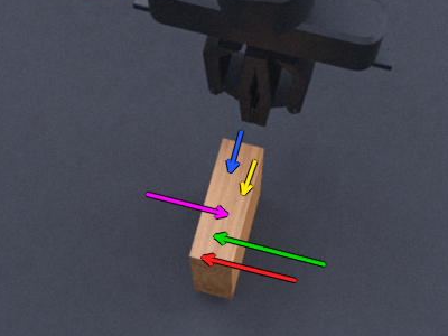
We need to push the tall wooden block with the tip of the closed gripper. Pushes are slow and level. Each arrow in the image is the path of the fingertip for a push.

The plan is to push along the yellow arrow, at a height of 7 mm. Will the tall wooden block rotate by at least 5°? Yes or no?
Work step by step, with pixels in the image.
The push goes from (254, 161) to (243, 193).
In the image, it goes mostly down.
The center of mass is at (227, 222). Projected to the push's height, it's at (227, 238).
The push's line passes through the center of mass.
Pushing down, through the center of mass, slides it with almost no turn.
Answer: No
